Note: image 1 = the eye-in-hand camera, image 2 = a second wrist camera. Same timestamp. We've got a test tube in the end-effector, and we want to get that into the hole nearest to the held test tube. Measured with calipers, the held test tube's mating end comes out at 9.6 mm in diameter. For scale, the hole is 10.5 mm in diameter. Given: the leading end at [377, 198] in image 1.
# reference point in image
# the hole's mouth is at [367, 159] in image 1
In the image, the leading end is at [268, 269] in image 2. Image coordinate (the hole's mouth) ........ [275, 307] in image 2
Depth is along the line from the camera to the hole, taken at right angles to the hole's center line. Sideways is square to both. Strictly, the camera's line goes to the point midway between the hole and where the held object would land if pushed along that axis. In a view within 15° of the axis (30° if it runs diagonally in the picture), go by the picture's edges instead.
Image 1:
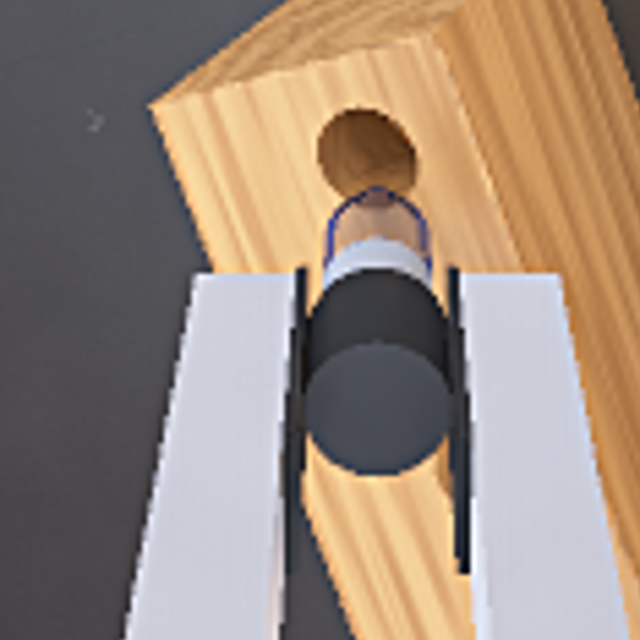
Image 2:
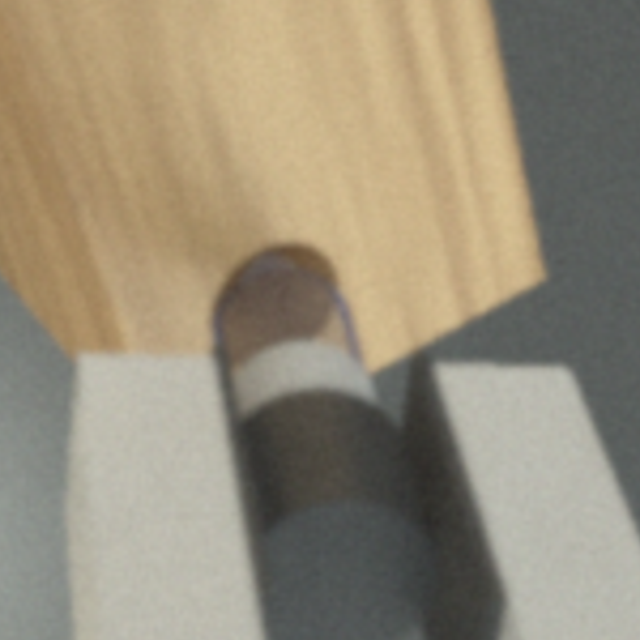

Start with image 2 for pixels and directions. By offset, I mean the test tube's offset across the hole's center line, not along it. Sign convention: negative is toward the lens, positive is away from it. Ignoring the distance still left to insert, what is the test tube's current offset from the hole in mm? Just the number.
-3.5
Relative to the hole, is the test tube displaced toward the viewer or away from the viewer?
Toward the viewer
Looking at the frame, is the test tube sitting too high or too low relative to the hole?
Too high
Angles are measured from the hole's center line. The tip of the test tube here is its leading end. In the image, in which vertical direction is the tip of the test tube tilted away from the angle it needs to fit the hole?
Up
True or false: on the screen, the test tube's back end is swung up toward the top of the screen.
False
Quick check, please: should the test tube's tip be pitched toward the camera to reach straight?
Yes
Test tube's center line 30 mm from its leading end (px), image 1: [377, 360]
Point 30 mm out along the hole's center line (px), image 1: [229, 302]
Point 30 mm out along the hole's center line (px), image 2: [501, 533]
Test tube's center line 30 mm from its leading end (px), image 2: [322, 509]
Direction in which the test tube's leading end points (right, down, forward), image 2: [0.00, -0.55, 0.83]
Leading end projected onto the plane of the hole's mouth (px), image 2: [264, 265]
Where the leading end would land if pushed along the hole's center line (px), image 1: [379, 196]
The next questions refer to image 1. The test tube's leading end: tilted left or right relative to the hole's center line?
Left
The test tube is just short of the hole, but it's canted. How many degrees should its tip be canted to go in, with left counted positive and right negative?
-17°
